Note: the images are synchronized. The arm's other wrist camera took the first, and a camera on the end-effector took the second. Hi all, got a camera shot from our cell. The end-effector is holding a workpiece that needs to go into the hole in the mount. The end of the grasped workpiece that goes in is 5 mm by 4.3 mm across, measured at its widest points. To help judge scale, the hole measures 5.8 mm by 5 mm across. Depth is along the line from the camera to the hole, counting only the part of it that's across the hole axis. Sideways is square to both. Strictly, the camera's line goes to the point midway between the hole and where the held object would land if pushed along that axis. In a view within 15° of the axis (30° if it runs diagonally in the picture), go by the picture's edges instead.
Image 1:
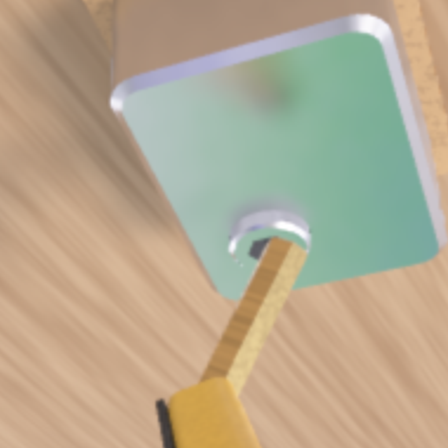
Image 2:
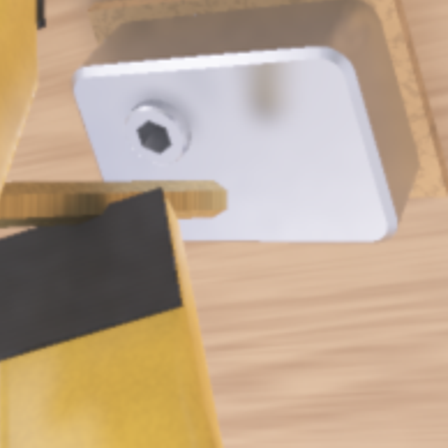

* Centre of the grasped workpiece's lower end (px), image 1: [288, 246]
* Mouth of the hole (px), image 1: [270, 249]
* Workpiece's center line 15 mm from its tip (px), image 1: [230, 363]
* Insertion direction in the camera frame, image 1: [0.05, -0.83, 0.55]
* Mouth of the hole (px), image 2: [154, 137]
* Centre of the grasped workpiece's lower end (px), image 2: [214, 198]
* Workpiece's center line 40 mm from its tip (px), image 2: [19, 204]
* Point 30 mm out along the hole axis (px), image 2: [64, 259]
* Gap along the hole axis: 9.1 mm
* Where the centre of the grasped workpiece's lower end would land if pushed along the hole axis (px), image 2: [236, 162]
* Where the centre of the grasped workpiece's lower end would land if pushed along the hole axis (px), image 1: [283, 183]
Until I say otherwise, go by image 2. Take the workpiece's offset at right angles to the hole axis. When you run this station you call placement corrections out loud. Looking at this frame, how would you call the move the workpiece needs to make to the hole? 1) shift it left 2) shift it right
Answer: 1
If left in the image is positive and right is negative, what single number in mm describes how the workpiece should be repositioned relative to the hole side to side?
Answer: +11.6 mm
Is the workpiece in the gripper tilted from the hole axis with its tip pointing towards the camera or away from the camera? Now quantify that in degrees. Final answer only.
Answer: Away, 19°
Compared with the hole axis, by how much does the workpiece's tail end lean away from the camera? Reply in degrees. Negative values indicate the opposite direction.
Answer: -19
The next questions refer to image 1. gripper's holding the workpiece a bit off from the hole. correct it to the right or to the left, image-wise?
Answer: to the left
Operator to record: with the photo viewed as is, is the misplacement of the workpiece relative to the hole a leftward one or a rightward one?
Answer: Rightward
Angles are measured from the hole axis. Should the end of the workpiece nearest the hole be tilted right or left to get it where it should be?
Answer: left
